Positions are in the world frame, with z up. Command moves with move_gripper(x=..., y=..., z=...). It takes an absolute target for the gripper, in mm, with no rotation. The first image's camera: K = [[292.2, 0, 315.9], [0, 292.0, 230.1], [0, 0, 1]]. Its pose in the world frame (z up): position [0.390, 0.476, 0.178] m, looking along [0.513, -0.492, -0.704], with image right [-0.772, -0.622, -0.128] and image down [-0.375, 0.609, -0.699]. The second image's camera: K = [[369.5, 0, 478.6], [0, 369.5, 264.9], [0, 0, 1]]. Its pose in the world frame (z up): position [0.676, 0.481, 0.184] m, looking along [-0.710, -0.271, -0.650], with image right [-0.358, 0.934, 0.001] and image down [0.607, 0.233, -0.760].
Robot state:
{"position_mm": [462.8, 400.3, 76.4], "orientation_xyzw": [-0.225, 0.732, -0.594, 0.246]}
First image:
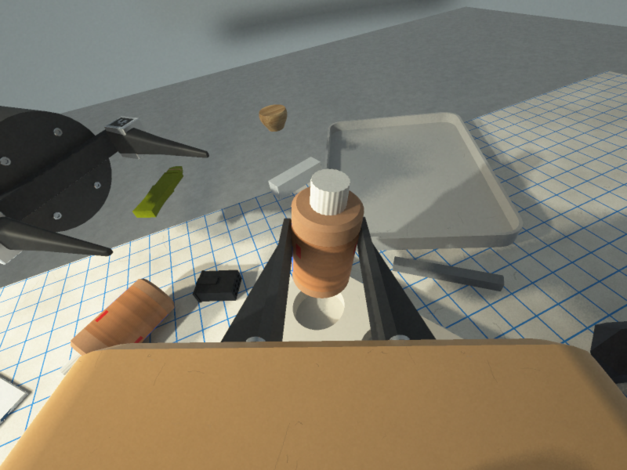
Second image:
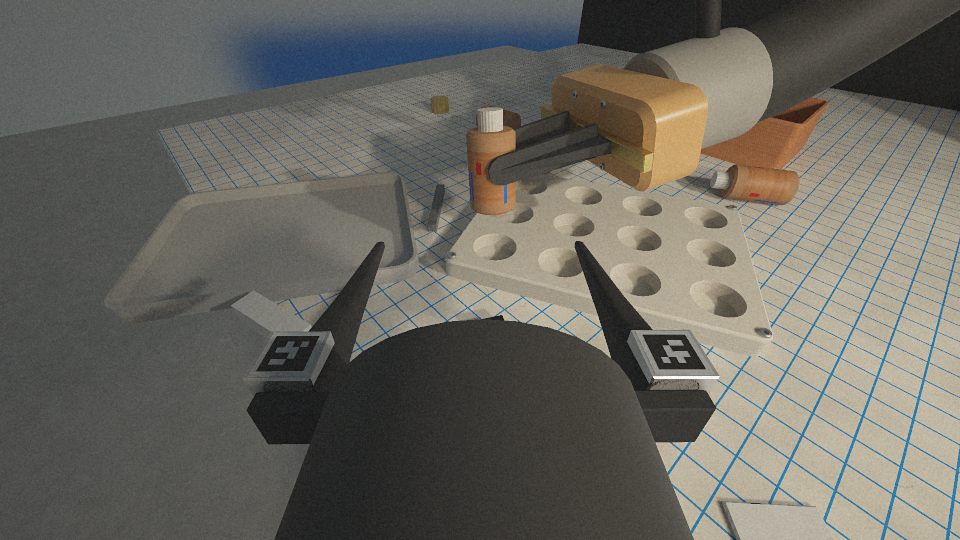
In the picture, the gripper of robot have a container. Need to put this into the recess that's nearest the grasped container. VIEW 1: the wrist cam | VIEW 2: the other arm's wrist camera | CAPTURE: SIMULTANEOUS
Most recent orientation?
[-0.225, 0.732, -0.594, 0.246]

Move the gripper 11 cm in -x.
move_gripper(x=352.8, y=400.3, z=76.4)
